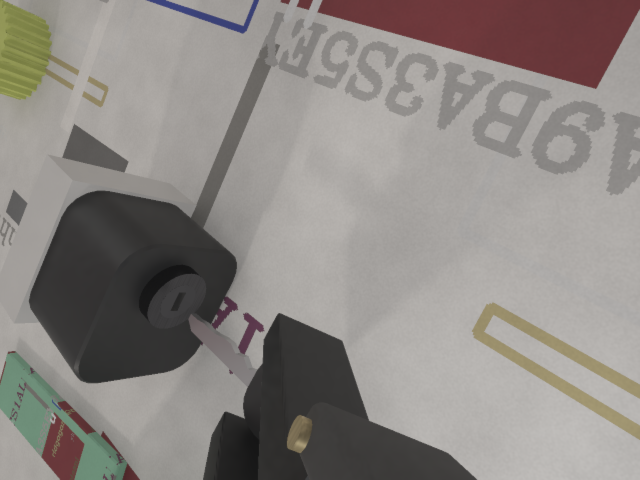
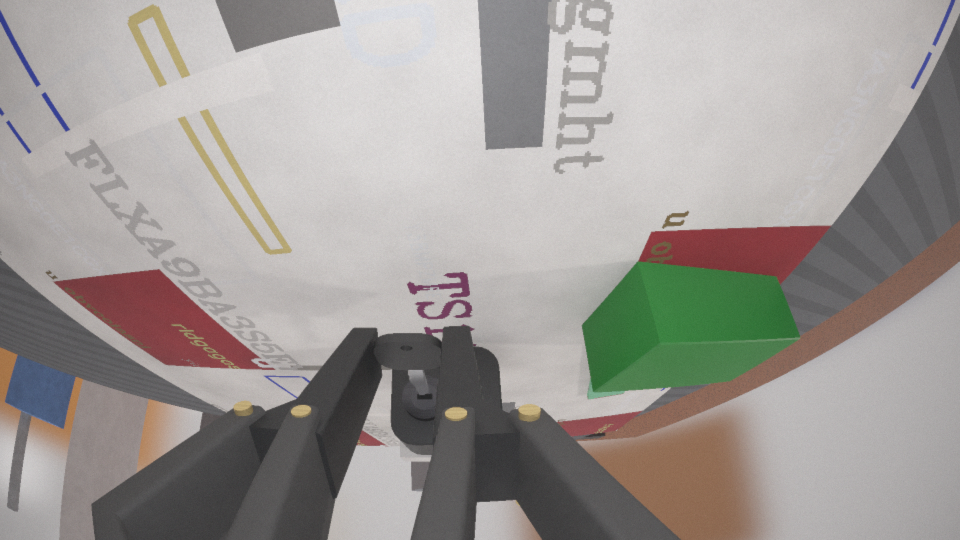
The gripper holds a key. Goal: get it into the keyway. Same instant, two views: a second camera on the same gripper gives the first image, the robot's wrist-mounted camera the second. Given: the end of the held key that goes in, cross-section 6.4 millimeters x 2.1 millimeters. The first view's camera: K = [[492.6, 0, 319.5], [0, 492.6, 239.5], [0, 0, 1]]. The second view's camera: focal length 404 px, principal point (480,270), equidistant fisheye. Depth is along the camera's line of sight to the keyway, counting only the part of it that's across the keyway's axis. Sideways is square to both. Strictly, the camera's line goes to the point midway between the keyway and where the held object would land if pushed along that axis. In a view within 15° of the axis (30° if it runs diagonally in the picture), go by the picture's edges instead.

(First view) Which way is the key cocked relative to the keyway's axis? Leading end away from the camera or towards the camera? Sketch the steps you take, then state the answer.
If it were straight, the key would be seen about 54° from end-on
It's seen about 56° from end-on
Its rear end leans 56 - 54 = 2° away from the camera, so its leading end points towards the camera
So: towards
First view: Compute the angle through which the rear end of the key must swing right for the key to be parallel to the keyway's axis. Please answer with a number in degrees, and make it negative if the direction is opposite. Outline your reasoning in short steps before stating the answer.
Leading end at (192,316)
30 mm back along its center line: (257,380)
If it were straight, that would be at (254,380)
The difference has a component of 3.0 px right
At about 3.82 px/mm, that's 3.0 / 3.82 = 0.8 mm
Its rear end leans asin(0.8 / 30) = 2° that way, so its leading end points left
So: -2
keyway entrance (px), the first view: (178,301)
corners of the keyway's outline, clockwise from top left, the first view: (179,292), (186,292), (177,310), (170,311)
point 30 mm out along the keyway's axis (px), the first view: (236,362)
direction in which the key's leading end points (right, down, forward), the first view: [-0.72, -0.51, 0.47]
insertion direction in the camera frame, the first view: [-0.69, -0.50, 0.52]
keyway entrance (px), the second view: (424,396)
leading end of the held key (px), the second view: (421,392)
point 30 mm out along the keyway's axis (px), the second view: (416,375)
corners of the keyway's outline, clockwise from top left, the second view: (416,393), (432,393), (432,399), (416,399)
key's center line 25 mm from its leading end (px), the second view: (414,370)
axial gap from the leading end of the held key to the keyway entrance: 8.3 mm
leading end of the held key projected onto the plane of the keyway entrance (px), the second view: (423,397)
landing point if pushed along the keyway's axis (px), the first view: (177,300)
